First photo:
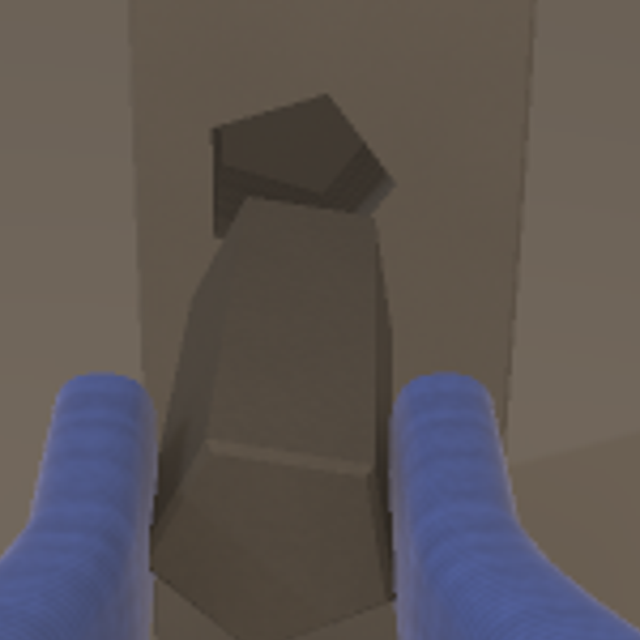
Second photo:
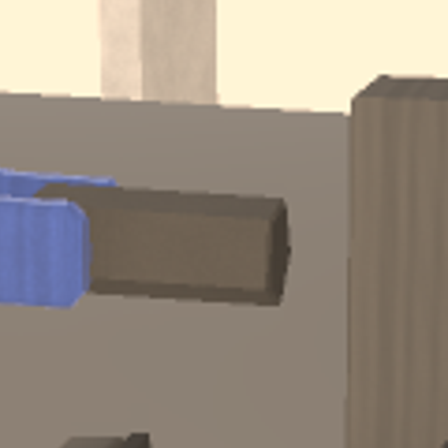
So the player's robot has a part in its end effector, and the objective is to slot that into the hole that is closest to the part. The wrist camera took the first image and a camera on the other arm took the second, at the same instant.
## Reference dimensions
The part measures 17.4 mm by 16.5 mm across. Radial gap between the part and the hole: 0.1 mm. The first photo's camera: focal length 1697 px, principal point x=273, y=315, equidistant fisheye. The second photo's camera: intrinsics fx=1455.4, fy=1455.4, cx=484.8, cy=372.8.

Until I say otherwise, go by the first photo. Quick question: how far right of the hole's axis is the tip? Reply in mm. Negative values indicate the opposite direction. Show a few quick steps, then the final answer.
Tip at x=297, y=282, hole at x=295, y=183
Gap along the axis ≈ 13.1 mm
Pushed straight in, it lands at x=297, y=217
Its miss has a component of 2.1 px right
Scale that way ≈ 10.93 px/mm
Offset = 2.1 / 10.93 = 0.2 mm
Final answer: 0.2
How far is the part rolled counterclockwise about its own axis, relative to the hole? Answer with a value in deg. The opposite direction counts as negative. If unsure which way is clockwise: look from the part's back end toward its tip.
-27
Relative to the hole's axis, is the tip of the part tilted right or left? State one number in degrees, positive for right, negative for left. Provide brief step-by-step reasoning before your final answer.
Tip at x=297, y=282
30 mm back along its center line: x=279, y=473
If it were straight, that would be at x=297, y=478
The difference has a component of 18.0 px left
At about 14.37 px/mm, that's 18.0 / 14.37 = 1.3 mm
Its back end leans asin(1.3 / 30) = 2° that way, so its tip points right
Final answer: 2
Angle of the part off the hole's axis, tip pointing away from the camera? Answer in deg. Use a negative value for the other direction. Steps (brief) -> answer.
Tip at x=297, y=282
30 mm back along its center line: x=279, y=473
If it were straight, that would be at x=297, y=478
The difference has a component of 5.2 px closer to the camera
At about 11.94 px/mm, that's 5.2 / 11.94 = 0.4 mm
Its back end leans asin(0.4 / 30) = 1° that way, so its tip points farther from the camera
Final answer: 1
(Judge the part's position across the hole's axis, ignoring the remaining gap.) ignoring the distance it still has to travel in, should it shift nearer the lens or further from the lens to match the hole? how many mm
nearer the lens, 3.4 mm
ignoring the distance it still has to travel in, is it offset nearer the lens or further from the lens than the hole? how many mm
further from the lens, 3.4 mm
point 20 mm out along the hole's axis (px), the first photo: x=295, y=284
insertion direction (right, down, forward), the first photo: [0.01, -0.47, 0.88]
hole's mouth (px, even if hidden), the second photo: x=363, y=236
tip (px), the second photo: x=280, y=253
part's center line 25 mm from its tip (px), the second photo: x=125, y=242
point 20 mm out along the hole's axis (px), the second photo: x=237, y=230
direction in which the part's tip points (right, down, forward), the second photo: [1.00, 0.07, -0.05]
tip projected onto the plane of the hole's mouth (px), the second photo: x=363, y=257
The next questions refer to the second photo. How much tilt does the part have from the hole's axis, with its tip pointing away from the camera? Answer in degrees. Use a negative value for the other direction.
-2
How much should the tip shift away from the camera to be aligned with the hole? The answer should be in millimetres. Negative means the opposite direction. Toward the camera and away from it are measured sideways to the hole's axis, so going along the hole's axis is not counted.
-0.5
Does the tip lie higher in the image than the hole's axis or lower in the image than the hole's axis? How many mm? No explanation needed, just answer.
lower, 3.3 mm
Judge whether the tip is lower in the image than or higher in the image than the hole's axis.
lower
